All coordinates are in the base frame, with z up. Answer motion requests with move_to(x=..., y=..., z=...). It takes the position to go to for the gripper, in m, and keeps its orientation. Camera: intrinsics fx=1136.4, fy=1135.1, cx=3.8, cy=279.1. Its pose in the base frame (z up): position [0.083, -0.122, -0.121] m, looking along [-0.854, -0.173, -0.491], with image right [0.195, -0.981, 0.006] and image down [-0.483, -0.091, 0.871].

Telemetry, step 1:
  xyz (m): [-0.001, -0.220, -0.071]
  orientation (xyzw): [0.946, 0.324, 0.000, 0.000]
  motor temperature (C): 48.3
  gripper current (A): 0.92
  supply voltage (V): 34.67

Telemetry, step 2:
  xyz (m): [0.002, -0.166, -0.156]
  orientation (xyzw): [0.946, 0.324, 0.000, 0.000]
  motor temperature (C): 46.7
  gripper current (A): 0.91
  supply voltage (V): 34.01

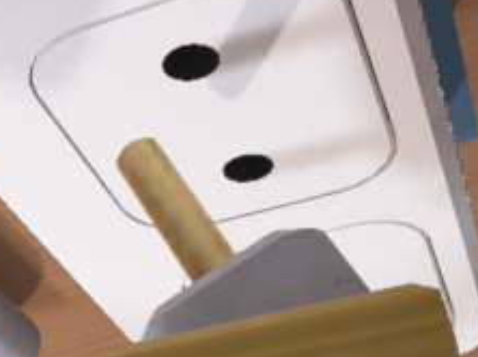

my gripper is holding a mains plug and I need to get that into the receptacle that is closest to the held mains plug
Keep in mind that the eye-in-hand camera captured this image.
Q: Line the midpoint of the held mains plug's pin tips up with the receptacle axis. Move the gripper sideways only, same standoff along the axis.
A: move_to(x=0.006, y=-0.171, z=-0.156)
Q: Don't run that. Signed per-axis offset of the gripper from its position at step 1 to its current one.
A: [0.003, 0.054, -0.085]
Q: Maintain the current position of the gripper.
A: move_to(x=0.002, y=-0.166, z=-0.156)
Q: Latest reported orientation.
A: [0.946, 0.324, 0.000, 0.000]
